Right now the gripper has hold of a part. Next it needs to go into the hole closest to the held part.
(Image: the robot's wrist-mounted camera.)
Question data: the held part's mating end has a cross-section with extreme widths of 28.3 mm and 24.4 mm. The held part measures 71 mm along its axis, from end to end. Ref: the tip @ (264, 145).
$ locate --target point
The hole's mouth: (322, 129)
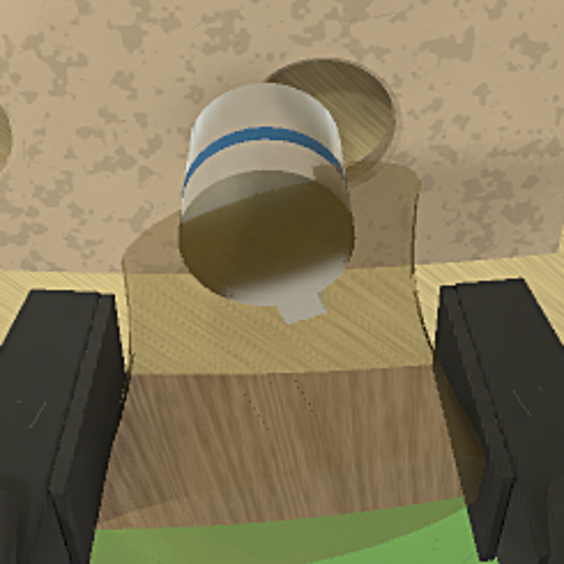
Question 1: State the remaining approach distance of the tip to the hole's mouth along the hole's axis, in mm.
2 mm
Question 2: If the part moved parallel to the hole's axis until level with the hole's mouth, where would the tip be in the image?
(264, 137)
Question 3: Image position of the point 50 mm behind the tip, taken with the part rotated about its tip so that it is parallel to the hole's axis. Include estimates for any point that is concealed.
(271, 375)
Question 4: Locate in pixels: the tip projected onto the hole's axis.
(323, 137)
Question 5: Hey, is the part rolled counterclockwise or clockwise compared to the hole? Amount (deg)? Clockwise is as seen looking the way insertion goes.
Counterclockwise, 20°
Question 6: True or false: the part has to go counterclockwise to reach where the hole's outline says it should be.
False.
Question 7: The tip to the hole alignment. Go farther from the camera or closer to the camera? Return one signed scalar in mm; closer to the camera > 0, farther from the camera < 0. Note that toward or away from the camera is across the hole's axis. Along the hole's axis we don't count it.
1
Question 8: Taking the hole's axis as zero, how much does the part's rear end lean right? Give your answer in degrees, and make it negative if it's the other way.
0
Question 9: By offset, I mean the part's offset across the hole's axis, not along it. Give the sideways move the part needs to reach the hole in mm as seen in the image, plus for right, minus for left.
+9 mm
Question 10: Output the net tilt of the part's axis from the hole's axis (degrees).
0°
